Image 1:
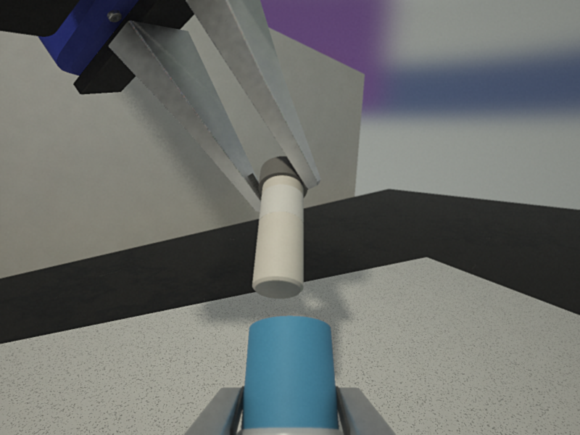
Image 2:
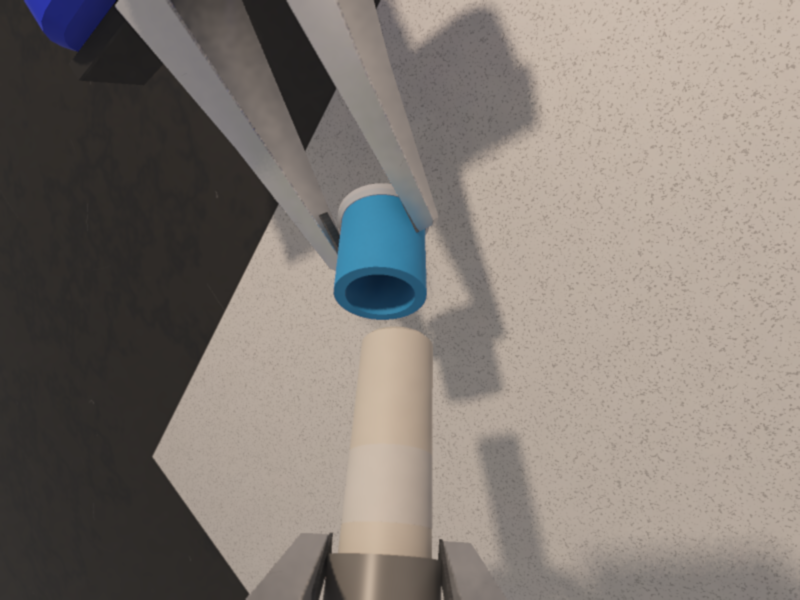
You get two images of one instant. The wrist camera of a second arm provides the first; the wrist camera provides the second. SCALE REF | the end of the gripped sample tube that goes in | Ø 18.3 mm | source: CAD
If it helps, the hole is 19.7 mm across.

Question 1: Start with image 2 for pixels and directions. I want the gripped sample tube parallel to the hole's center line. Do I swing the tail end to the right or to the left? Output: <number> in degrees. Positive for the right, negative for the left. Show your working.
Tip at (397, 342)
50 mm back along its center line: (383, 573)
If it were straight, that would be at (392, 573)
The difference has a component of 9.1 px to the left
At about 5.21 px/mm, that's 9.1 / 5.21 = 1.7 mm
Its tail end leans asin(1.7 / 50) = 2° that way, so its tip points to the right
So: 2

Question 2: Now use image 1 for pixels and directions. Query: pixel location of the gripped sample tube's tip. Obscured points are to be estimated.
(277, 290)

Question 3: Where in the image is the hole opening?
(290, 330)

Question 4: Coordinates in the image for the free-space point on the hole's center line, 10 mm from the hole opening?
(290, 300)

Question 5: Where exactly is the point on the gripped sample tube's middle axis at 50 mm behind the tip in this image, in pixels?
(283, 185)

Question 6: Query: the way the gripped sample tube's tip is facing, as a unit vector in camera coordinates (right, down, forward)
[-0.03, 0.81, -0.59]

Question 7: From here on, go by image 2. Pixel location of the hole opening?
(380, 295)

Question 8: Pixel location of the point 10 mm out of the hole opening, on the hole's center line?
(378, 326)

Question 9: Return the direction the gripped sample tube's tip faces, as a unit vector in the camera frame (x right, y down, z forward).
[0.05, -0.82, 0.56]

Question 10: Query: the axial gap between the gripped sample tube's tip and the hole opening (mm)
15.0 mm

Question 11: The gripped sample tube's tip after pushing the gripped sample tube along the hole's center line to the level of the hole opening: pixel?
(398, 295)

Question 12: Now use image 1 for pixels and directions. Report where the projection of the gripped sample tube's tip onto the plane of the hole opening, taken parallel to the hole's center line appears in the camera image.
(276, 332)
